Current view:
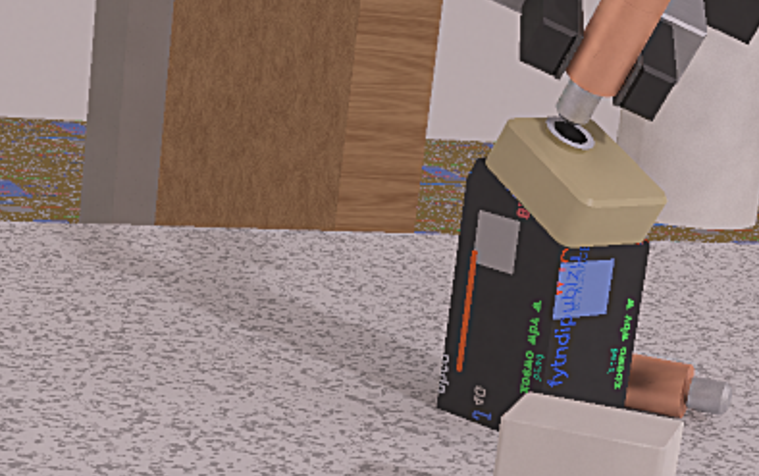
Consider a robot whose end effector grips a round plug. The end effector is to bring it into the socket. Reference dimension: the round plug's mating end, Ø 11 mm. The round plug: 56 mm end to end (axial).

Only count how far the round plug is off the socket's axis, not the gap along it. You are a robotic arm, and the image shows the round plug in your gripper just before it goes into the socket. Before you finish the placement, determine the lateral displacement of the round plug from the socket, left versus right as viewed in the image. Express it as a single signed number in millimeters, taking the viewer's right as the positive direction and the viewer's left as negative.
-2.4 mm
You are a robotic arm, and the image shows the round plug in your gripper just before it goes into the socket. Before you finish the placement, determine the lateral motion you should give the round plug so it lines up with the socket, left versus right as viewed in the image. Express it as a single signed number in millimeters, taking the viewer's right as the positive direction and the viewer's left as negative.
+2.4 mm
